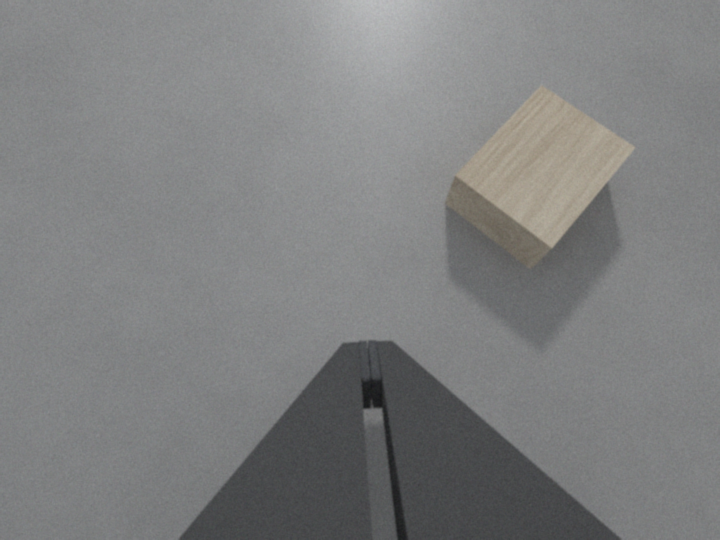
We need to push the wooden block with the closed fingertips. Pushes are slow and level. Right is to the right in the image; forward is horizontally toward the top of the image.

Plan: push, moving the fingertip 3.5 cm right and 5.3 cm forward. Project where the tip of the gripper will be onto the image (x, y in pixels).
(478, 182)

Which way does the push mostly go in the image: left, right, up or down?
up

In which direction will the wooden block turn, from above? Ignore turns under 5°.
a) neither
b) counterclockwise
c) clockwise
c

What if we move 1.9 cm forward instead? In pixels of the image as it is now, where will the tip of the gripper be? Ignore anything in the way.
(367, 285)

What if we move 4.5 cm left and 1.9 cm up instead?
(180, 339)
